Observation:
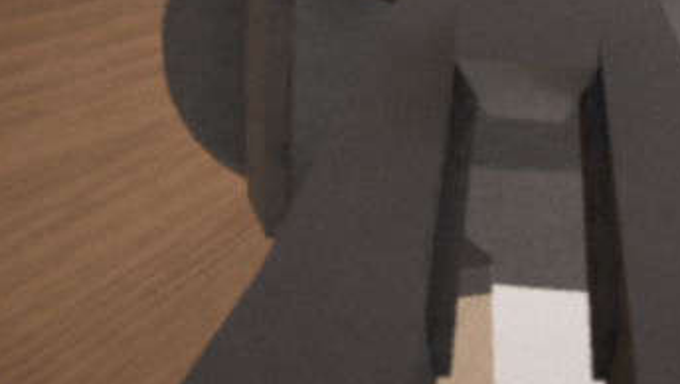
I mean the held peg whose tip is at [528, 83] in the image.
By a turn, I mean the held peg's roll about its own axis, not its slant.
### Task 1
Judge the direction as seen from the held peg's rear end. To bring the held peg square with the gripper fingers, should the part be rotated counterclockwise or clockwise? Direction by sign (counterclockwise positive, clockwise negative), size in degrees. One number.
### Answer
2
